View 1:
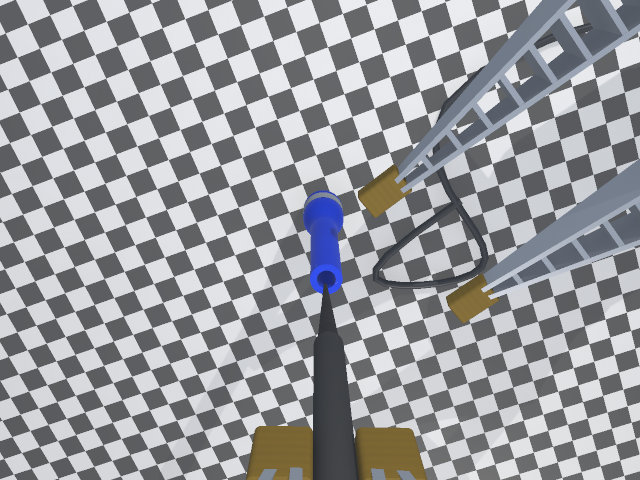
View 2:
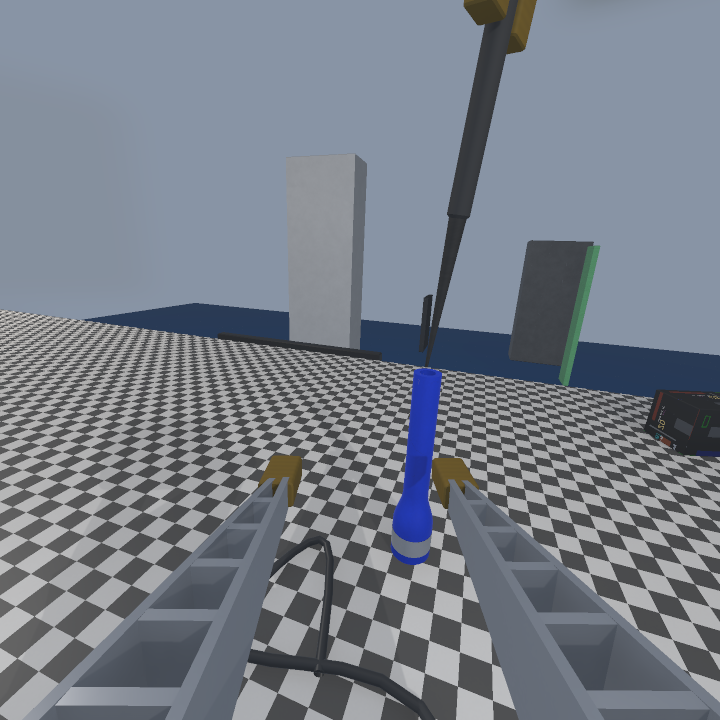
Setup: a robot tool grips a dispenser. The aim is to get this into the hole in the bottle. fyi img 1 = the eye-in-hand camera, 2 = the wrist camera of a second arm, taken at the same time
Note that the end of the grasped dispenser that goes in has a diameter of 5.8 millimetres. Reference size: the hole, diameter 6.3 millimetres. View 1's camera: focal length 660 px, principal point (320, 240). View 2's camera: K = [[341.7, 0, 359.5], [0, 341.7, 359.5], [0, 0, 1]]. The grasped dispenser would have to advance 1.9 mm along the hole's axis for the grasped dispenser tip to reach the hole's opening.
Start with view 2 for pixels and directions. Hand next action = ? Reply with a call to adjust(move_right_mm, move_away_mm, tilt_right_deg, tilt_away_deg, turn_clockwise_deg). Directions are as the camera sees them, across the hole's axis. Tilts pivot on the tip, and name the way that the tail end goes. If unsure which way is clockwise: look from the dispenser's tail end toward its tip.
adjust(0.9, -0.8, -6, 3, 0)

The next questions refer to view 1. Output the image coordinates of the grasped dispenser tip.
(325, 284)

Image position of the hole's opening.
(326, 279)

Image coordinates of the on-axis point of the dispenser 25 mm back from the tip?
(326, 308)

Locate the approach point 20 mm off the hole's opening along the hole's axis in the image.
(327, 304)

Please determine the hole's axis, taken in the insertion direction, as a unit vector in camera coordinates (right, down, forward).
[-0.01, -0.32, 0.95]

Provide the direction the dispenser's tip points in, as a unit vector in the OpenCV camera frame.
[-0.01, -0.21, 0.98]

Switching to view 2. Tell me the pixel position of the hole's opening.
(427, 372)

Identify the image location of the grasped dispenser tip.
(426, 367)

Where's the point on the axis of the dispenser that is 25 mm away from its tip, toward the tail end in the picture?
(439, 303)

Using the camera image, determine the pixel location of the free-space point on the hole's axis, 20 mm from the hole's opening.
(433, 321)

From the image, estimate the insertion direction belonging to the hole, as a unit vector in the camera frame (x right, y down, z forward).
[-0.04, 0.96, 0.29]

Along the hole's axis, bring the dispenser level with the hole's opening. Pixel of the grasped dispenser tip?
(425, 371)

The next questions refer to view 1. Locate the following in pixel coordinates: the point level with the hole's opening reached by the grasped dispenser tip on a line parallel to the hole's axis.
(325, 282)
